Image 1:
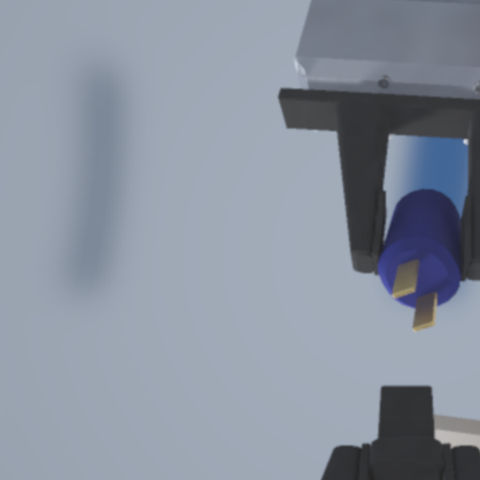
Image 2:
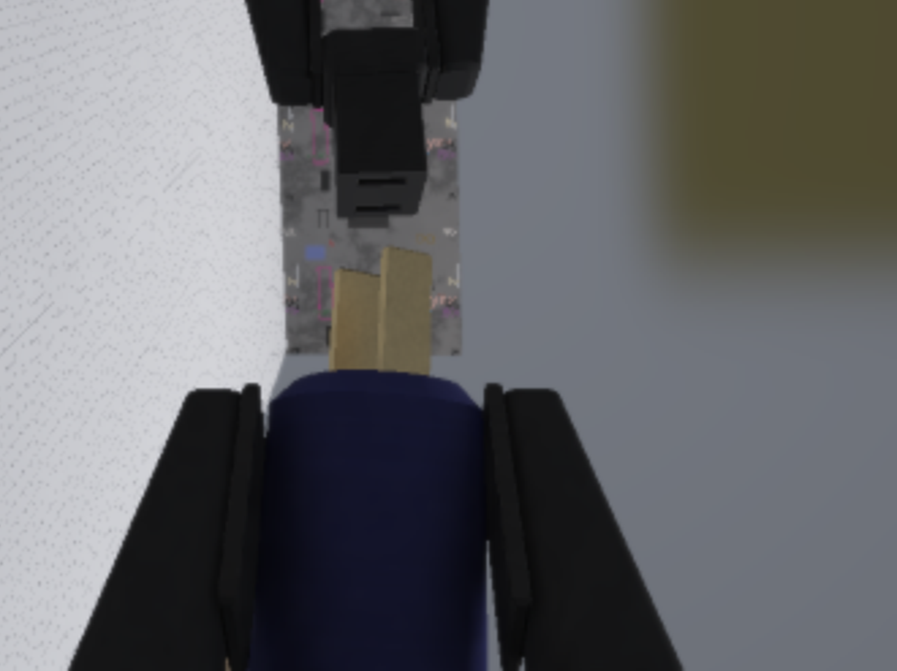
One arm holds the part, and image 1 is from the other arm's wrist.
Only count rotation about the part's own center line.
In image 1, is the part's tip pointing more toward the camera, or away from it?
toward
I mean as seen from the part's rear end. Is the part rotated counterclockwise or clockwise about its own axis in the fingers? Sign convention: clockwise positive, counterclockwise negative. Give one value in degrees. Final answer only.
29
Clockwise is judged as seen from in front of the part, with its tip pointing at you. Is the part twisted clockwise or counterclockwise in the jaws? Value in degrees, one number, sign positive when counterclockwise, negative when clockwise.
29
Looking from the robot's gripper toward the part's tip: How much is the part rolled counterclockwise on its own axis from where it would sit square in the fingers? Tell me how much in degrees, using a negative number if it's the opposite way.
-29
